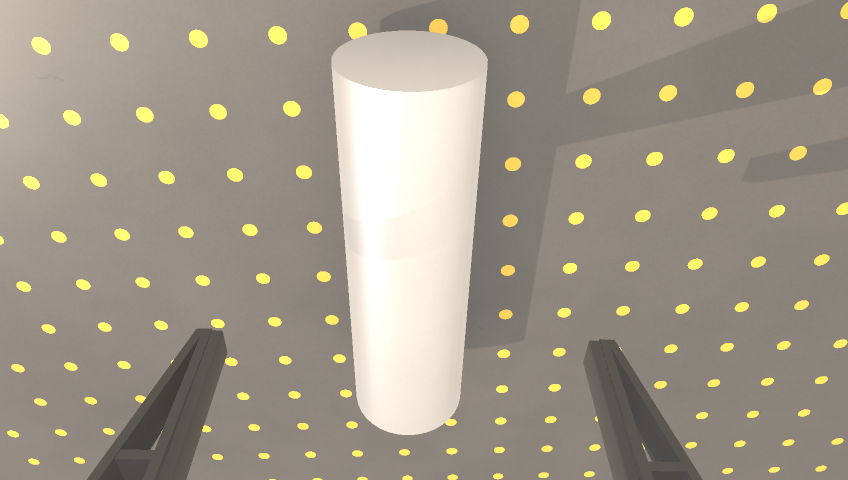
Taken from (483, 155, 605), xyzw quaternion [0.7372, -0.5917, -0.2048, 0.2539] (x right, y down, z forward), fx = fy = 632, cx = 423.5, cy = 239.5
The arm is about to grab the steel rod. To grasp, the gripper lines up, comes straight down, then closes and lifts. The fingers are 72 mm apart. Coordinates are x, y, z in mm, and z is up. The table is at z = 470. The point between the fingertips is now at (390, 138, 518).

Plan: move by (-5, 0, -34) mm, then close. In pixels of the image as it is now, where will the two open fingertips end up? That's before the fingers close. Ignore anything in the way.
(258, 252) and (550, 260)

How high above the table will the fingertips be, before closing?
15 mm

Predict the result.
It's held firmly, and lifts cleanly.

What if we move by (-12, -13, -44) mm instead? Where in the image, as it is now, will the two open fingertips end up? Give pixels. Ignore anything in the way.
(315, 254) and (583, 262)

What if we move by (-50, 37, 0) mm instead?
(64, 458) and (366, 465)

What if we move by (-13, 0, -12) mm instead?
(237, 339) and (554, 348)

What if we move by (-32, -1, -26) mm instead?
(250, 349) and (524, 356)
